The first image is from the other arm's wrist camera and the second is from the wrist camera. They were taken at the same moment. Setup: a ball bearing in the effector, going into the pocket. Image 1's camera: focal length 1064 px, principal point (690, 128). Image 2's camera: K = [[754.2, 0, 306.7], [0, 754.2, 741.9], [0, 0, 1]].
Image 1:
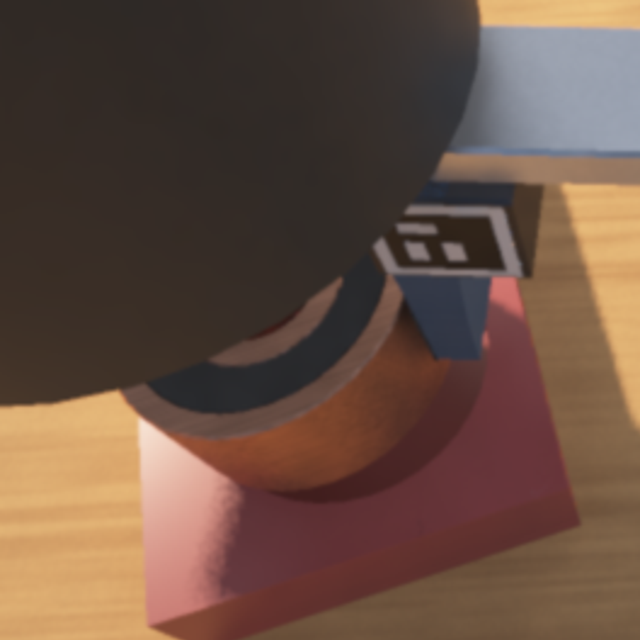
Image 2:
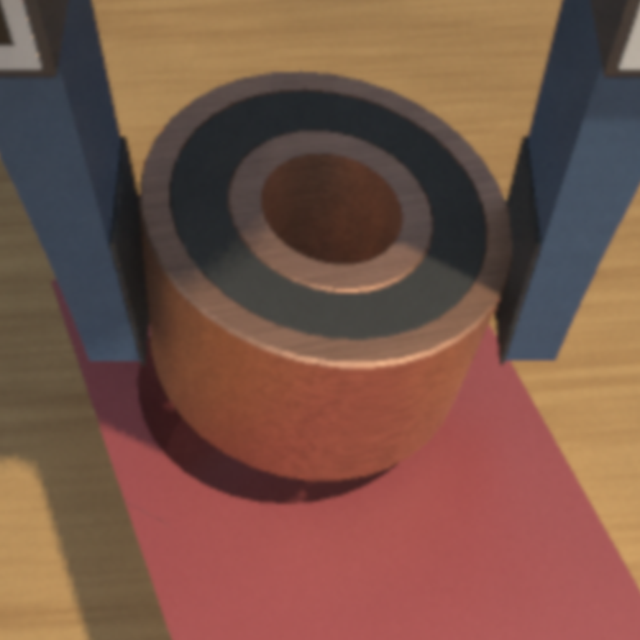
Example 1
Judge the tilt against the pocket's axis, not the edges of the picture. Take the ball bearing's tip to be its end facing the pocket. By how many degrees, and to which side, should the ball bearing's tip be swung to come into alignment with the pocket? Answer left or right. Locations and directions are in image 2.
7 degrees, right
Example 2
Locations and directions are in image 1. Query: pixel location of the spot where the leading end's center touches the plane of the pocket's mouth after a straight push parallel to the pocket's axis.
(328, 362)
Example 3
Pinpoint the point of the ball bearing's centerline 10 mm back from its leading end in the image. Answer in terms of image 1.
(289, 317)
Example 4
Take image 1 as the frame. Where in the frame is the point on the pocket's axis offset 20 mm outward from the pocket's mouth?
(309, 303)
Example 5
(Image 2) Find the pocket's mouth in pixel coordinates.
(287, 376)
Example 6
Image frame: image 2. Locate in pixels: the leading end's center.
(309, 345)
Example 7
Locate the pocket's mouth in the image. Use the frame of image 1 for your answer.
(349, 361)
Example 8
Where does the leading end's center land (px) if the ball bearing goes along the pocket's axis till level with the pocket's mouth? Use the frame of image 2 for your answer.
(309, 375)
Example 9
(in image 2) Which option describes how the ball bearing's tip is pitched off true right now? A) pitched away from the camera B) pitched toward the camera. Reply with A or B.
A
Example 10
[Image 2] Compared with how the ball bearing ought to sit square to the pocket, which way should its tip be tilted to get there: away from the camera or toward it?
Toward it
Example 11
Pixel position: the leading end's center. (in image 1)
(318, 349)
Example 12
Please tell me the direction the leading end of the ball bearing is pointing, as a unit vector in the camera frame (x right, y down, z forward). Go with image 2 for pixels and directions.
[-0.13, 0.27, 0.95]
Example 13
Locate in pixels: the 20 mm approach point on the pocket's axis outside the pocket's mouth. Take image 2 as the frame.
(282, 239)
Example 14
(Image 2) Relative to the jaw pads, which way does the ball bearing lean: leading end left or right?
left
